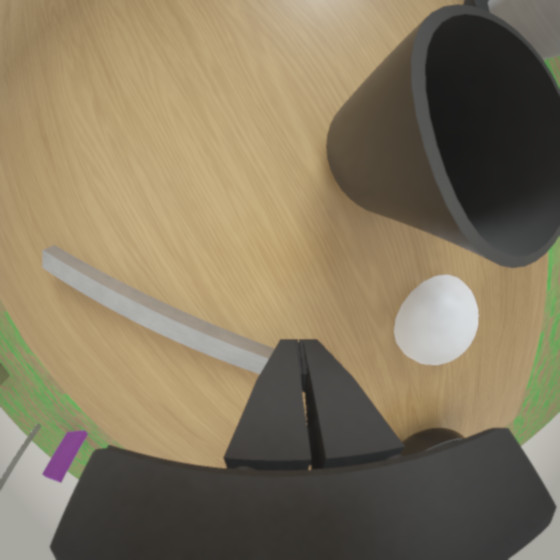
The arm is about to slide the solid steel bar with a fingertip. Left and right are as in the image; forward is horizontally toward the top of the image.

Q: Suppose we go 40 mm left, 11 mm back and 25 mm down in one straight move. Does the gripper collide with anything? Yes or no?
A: No
